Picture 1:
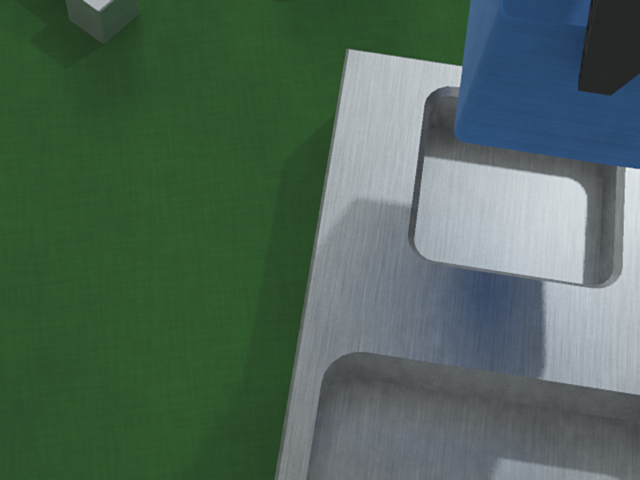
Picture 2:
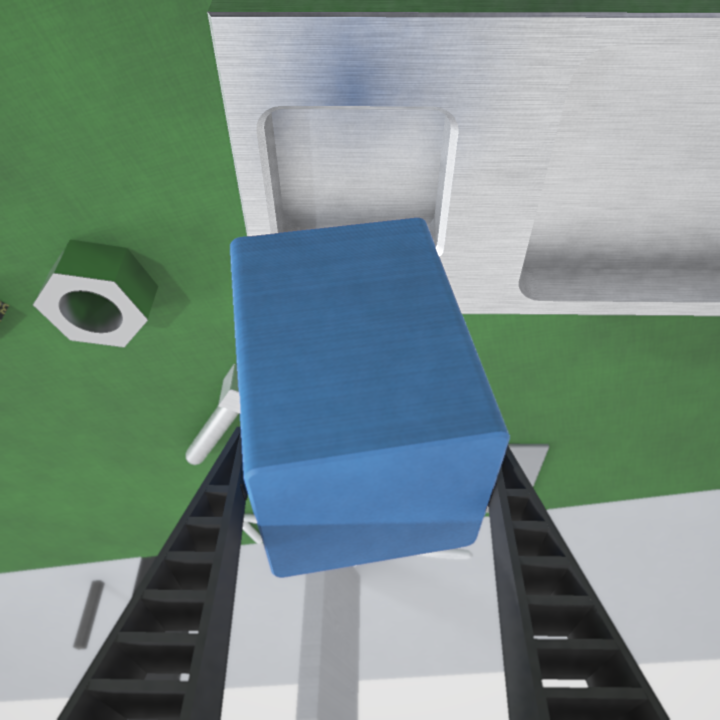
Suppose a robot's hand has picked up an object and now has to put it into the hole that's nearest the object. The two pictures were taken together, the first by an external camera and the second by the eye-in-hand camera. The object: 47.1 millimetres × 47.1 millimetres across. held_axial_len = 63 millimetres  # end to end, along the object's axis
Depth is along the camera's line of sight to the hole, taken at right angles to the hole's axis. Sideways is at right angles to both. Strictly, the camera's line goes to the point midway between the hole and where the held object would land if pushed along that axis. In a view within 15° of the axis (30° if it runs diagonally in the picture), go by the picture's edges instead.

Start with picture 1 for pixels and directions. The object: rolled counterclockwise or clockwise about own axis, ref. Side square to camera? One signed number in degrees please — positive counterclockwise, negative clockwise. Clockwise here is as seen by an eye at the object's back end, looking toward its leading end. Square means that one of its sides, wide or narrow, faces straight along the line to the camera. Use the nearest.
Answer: 19
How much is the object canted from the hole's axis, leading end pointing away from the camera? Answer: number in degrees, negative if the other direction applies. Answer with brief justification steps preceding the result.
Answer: If it were straight, the object would be seen about 38° from end-on
It's seen about 28° from end-on
Its back end leans 38 - 28 = 10° toward the camera, so its leading end points away from the camera
Answer: 10
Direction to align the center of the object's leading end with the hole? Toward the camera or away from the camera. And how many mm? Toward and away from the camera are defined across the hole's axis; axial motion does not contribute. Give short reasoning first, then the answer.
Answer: Picture 1: leading end at (559, 67), hole at (520, 183)
Picture 2: leading end at (333, 297), hole at (357, 194)
Let g be the gap along the axis, d the offset away from picture 1's camera, and s the offset to the right in picture 1
s ≈ -1.3 mm
In picture 1 it looks 29.5 mm out along the axis: 0.54 g + 0.84 d = 29.5
In picture 2 it looks 26.5 mm out along the axis: 0.58 g - 0.17 d - 0.8 s = 26.5
Solving: g = 45.6 mm, d = 5.8 mm
Answer: toward, 5.8 mm
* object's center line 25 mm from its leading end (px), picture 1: (584, 19)
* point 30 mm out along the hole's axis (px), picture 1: (544, 122)
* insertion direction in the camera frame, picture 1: [-0.06, 0.47, 0.88]
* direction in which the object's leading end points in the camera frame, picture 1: [-0.03, 0.30, 0.95]
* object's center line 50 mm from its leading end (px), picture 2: (366, 459)
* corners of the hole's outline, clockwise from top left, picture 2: (260, 112), (453, 113), (436, 261), (280, 259)
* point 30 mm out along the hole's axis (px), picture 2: (355, 258)
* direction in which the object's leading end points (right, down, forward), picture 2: [-0.17, -0.75, 0.64]
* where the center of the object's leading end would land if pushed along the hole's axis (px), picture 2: (339, 194)
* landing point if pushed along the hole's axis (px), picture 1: (522, 165)
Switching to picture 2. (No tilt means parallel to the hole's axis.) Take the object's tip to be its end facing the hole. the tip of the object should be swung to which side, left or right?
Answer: right
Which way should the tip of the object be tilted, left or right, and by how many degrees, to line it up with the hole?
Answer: Right, 11 degrees
